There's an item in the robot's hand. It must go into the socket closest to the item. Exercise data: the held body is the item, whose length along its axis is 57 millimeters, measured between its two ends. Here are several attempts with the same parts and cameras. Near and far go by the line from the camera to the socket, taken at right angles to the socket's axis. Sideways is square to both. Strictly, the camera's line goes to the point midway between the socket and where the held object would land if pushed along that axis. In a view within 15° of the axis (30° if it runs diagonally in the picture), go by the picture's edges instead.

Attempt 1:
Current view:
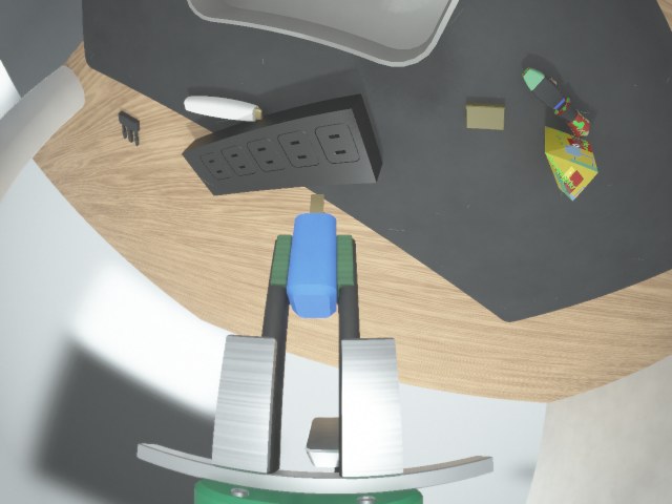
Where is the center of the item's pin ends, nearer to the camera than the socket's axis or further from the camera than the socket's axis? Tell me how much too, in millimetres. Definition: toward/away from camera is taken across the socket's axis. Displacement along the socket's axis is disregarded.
nearer, 5 mm
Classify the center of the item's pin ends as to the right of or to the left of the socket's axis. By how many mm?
right, 6 mm
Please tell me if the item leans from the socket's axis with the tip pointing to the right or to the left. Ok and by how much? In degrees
left, 15°
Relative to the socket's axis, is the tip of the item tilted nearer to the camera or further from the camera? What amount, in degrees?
further, 11°
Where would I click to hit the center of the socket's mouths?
(337, 144)

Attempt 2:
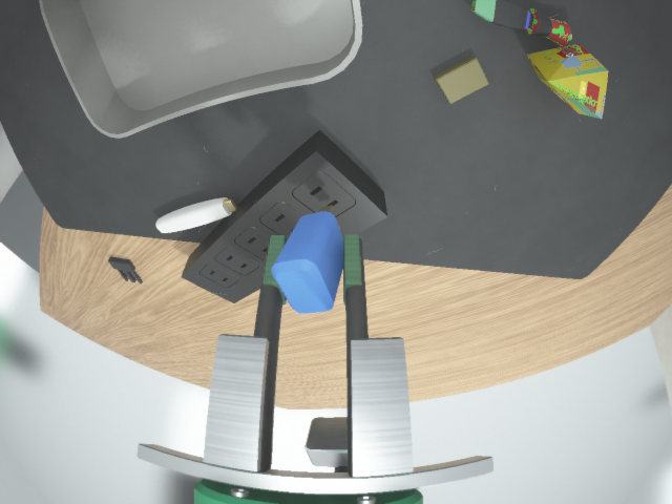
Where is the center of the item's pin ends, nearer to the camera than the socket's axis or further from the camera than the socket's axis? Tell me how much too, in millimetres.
further, 4 mm
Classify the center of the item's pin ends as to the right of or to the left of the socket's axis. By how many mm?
right, 4 mm
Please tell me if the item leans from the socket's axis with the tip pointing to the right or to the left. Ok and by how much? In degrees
right, 10°
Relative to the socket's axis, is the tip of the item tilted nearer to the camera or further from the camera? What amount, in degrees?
further, 15°
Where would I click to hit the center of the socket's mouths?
(324, 197)

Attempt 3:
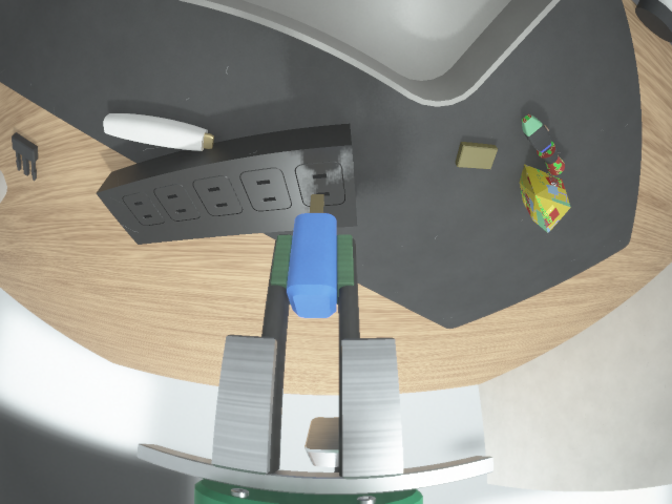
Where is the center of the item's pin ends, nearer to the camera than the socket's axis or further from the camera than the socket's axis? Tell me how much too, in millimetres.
further, 2 mm
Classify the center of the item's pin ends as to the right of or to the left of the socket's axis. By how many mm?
left, 1 mm
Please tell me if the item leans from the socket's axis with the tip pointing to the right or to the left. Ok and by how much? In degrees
0°
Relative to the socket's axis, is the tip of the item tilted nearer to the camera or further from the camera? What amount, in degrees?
0°
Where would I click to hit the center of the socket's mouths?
(321, 185)

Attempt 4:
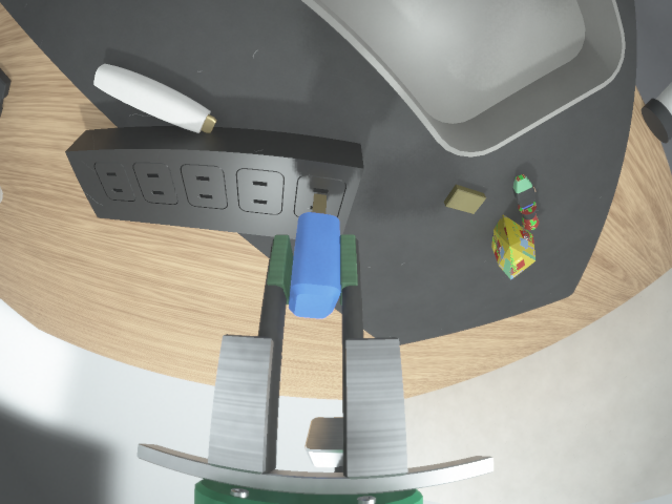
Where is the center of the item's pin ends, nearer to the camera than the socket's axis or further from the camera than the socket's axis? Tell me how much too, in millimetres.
0 mm
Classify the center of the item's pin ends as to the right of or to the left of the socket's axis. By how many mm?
0 mm
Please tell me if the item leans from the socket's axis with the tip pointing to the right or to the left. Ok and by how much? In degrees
0°
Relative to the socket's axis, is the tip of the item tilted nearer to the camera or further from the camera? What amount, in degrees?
0°
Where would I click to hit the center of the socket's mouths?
(318, 199)

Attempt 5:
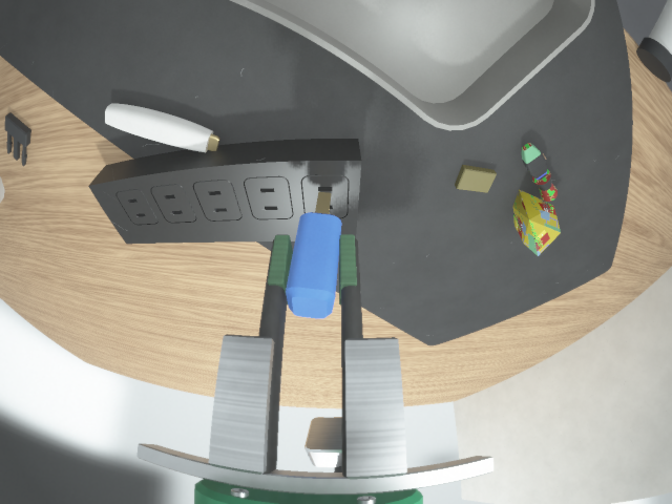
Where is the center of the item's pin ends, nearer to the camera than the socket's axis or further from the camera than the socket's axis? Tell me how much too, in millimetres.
nearer, 4 mm
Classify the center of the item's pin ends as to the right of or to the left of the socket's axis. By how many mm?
left, 1 mm
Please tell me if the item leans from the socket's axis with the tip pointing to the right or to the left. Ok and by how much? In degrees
right, 4°
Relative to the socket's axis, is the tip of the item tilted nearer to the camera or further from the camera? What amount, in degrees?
nearer, 6°
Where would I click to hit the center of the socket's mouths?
(325, 198)

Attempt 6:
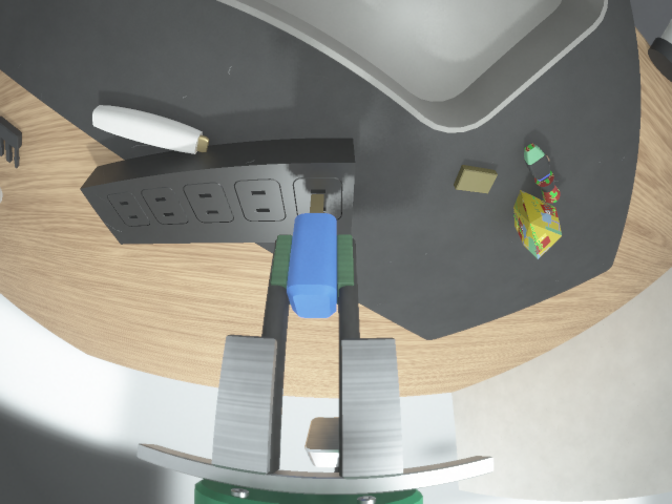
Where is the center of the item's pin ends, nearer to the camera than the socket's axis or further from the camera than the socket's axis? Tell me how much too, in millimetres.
0 mm
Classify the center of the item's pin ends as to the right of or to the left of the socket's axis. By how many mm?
0 mm
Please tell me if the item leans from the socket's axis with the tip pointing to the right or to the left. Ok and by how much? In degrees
0°
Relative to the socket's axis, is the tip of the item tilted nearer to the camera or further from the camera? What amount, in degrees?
0°
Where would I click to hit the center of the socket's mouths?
(318, 200)

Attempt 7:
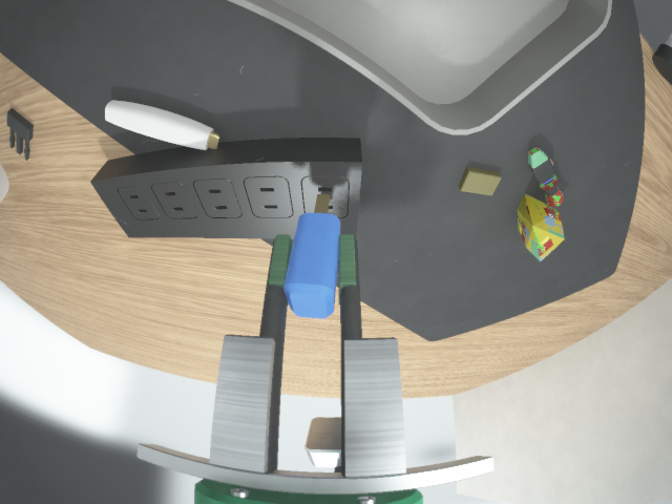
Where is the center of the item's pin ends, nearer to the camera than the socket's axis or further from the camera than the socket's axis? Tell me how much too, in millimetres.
nearer, 1 mm
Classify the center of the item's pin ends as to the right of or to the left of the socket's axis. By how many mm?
0 mm
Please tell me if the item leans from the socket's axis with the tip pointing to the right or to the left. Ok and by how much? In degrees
right, 3°
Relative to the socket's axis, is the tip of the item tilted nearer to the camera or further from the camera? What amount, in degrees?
0°
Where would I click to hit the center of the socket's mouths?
(325, 198)

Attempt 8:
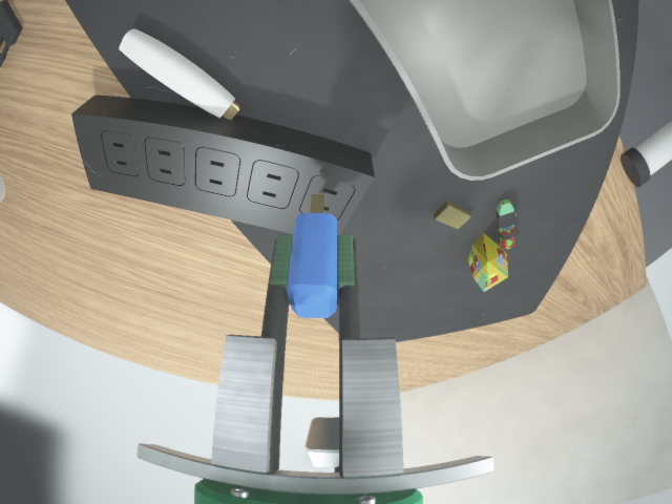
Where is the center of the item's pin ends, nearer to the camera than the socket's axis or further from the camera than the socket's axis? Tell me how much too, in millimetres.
nearer, 6 mm
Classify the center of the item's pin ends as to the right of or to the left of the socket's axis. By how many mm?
left, 4 mm
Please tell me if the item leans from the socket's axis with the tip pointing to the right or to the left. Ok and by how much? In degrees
0°
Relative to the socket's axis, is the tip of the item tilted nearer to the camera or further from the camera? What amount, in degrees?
0°
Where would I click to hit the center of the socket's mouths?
(326, 200)
